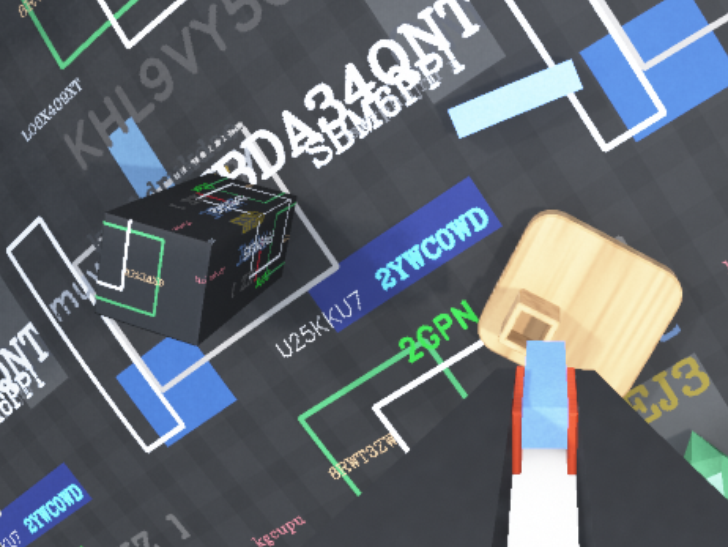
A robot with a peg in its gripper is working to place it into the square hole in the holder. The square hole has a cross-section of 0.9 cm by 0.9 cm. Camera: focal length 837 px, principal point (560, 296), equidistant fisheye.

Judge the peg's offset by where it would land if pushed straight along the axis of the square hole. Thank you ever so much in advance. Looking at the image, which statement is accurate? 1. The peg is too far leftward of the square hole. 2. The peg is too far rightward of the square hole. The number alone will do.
2

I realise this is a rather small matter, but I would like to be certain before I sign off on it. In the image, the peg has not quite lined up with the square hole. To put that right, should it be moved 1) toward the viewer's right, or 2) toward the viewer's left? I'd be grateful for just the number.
2

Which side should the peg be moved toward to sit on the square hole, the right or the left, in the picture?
left

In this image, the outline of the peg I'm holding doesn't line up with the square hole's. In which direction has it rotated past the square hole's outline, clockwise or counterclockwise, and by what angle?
Counterclockwise, 27°.

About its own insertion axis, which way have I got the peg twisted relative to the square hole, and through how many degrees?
Counterclockwise, through 27 degrees.

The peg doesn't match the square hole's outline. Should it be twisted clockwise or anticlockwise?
clockwise

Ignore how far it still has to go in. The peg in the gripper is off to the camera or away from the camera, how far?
To the camera, 7 mm.
